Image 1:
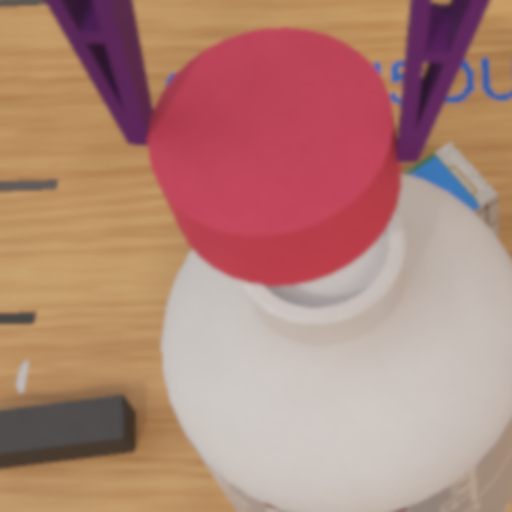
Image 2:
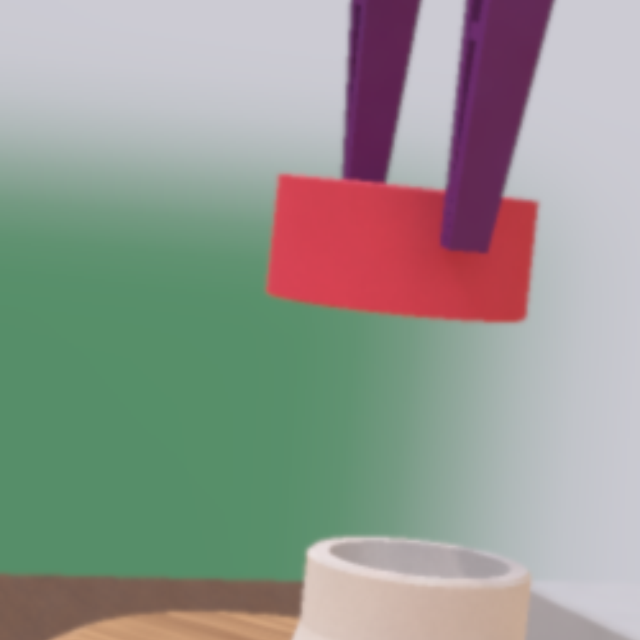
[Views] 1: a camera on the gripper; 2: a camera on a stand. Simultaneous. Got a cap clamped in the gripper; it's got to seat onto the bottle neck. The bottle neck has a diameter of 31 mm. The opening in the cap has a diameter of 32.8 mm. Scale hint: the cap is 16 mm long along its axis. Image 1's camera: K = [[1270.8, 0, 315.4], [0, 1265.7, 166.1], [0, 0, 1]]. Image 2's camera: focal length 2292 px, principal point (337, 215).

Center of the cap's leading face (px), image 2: (395, 306)
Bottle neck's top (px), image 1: (319, 243)
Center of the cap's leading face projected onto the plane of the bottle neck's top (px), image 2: (369, 557)

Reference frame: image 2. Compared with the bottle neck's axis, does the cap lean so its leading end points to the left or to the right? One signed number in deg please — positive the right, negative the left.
-0.1
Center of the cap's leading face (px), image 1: (286, 183)
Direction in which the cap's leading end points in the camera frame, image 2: [-0.10, 0.99, 0.03]

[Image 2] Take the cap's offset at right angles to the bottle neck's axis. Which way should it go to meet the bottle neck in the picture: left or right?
Right

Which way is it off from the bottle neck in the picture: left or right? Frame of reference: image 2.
Left
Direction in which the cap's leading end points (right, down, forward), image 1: [0.13, 0.51, 0.85]
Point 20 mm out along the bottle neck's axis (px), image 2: (434, 415)
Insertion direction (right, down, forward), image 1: [0.13, 0.51, 0.85]
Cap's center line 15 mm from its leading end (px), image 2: (407, 196)
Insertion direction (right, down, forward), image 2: [-0.10, 0.99, 0.03]

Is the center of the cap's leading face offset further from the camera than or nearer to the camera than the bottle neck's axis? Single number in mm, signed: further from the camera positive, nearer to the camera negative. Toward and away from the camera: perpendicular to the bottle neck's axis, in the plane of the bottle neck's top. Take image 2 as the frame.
-2.7
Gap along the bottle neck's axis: 34.5 mm
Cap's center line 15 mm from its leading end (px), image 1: (270, 130)
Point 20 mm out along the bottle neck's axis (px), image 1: (303, 188)
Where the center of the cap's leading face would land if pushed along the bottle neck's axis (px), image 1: (315, 280)
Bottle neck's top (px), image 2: (419, 559)

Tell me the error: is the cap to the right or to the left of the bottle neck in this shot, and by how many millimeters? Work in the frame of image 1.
To the left, 2.4 millimeters

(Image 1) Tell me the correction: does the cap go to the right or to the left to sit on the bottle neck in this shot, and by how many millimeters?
To the right, 2.4 millimeters
